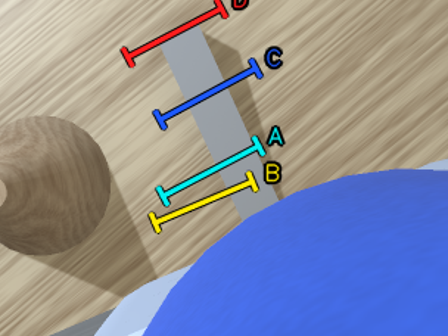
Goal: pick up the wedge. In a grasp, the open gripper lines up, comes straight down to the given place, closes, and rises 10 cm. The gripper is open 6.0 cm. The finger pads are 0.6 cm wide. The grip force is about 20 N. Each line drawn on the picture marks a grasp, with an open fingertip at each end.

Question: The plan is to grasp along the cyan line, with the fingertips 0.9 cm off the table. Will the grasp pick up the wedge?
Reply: No
